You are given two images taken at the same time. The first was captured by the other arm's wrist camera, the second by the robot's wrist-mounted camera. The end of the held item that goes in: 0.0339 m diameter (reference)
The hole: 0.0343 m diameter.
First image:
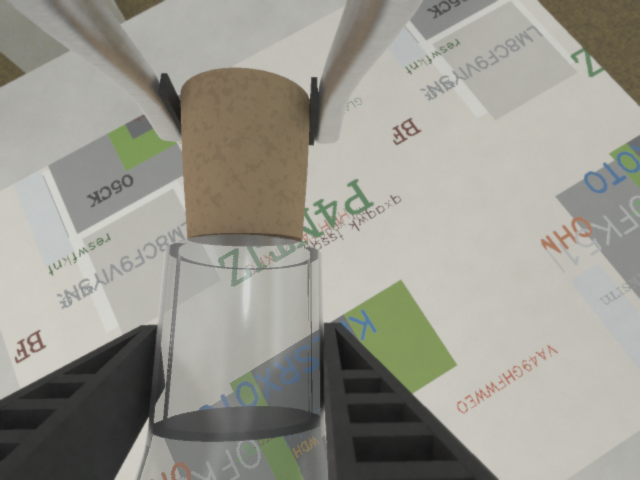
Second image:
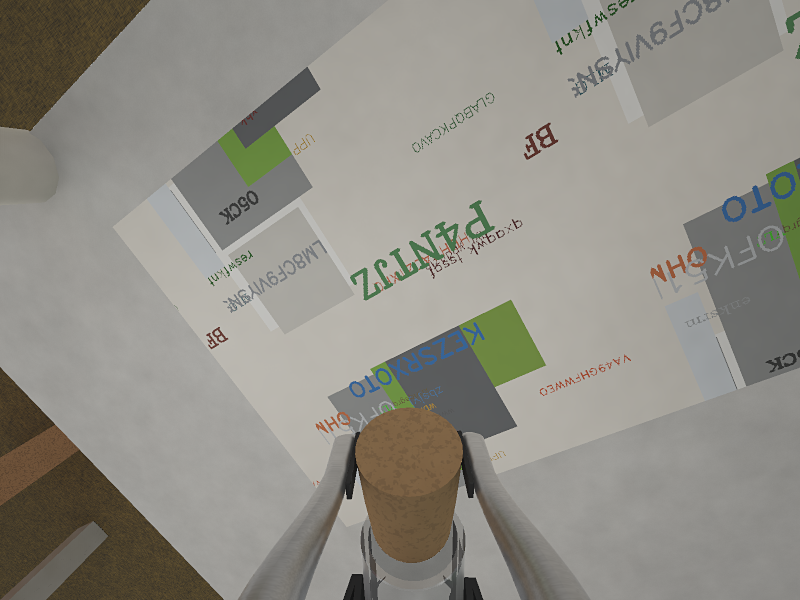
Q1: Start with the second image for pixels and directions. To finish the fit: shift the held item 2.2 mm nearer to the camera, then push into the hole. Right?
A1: Not yet. Tilt the held item's tail end 9° further from the camera, pivoting on its leading end. Then make that move, and push it straight in.

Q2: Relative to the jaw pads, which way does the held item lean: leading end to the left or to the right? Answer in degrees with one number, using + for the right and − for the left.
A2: 1

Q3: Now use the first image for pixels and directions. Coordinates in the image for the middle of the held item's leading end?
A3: (246, 240)

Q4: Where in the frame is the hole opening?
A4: (246, 255)

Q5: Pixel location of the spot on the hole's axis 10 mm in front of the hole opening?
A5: (247, 219)

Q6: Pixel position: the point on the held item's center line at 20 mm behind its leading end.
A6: (246, 169)

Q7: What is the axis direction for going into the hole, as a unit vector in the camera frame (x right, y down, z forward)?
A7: [0.01, 0.96, -0.26]

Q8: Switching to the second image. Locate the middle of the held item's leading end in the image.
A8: (411, 518)

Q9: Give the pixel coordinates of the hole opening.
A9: (412, 532)

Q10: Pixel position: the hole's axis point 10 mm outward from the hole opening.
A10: (412, 512)

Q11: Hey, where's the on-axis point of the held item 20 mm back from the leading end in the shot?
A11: (410, 484)

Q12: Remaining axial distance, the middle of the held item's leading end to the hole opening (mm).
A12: 4.7 mm

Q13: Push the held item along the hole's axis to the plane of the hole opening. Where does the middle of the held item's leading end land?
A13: (411, 527)

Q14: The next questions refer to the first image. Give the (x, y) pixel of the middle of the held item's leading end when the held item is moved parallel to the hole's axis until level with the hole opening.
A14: (245, 257)

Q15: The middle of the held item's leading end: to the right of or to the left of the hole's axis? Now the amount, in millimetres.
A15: Left, 0.2 mm
